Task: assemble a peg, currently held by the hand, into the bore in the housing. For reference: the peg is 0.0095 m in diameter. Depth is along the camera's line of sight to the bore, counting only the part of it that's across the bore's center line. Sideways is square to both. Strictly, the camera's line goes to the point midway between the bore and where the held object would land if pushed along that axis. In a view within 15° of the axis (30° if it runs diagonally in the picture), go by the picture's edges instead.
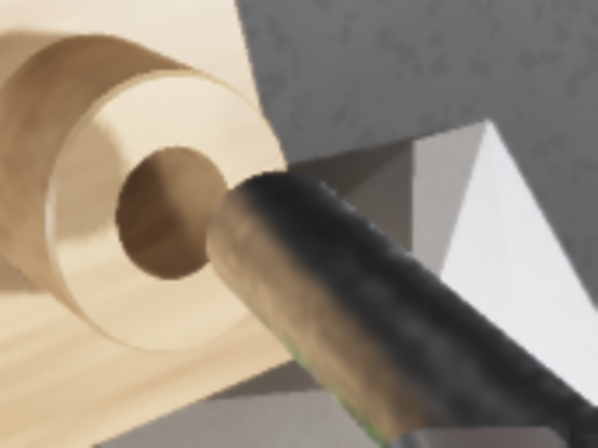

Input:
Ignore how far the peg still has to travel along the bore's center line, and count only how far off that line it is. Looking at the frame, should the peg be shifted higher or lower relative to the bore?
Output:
Lower
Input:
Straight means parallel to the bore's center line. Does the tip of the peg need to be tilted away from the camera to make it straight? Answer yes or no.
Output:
no
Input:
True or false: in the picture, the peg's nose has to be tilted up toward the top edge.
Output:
False
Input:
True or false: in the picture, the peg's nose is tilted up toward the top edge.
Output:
True
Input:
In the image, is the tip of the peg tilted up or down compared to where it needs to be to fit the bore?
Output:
up
